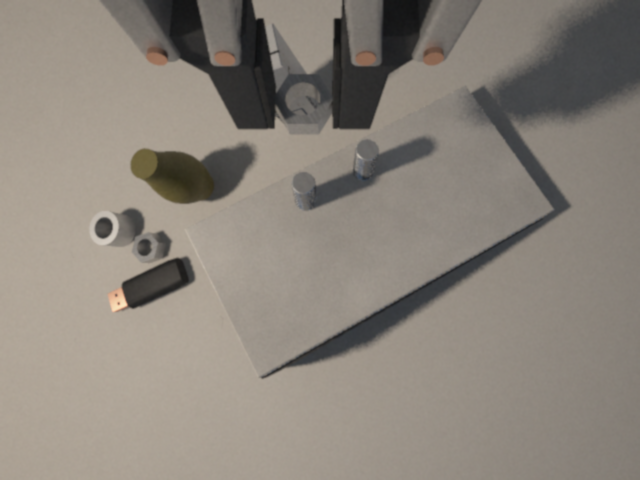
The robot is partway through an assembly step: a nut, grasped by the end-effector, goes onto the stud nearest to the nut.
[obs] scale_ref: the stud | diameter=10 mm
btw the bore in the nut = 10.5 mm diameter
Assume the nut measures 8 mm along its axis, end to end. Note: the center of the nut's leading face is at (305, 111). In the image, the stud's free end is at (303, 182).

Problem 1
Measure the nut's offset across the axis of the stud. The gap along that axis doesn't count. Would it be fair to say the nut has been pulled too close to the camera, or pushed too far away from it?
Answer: pushed
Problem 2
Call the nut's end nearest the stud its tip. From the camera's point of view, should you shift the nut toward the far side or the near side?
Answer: The near side
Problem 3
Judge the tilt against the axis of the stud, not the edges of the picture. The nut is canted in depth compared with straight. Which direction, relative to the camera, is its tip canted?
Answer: Away from the camera
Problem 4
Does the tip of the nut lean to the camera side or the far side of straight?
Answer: It leans to the far side, by 5°.
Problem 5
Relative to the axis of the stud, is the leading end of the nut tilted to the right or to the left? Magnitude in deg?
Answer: 2° right
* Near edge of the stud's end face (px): (304, 193)
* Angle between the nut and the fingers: 6°
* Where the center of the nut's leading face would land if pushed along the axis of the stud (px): (309, 165)
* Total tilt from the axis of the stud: 6°
